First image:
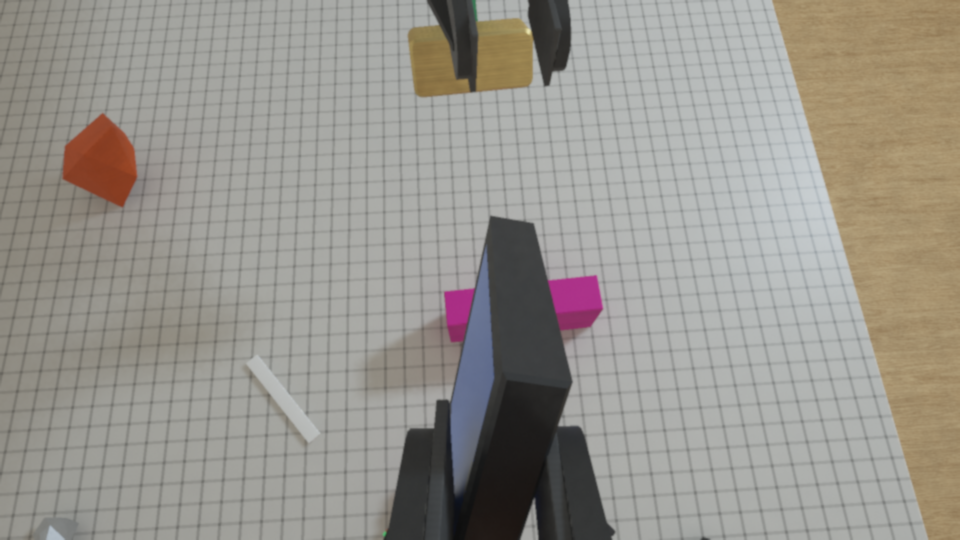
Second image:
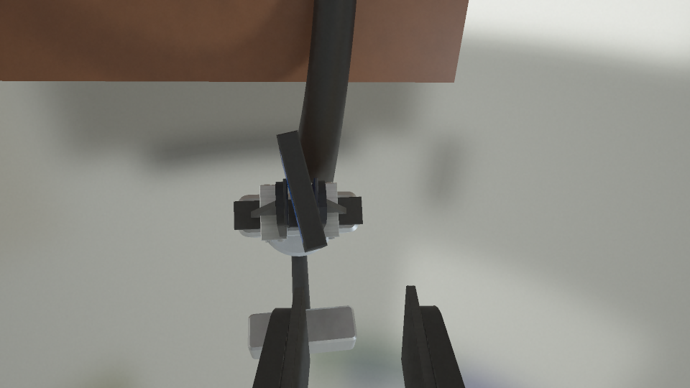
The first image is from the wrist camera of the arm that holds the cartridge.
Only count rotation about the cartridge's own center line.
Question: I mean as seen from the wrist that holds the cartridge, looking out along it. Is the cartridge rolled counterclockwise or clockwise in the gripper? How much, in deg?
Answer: Clockwise, 12.0°
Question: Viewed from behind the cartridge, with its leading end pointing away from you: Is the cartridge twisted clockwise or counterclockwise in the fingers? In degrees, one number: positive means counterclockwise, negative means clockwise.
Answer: -12.0
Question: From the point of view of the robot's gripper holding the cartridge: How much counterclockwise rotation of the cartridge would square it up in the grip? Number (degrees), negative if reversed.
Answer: 12.0
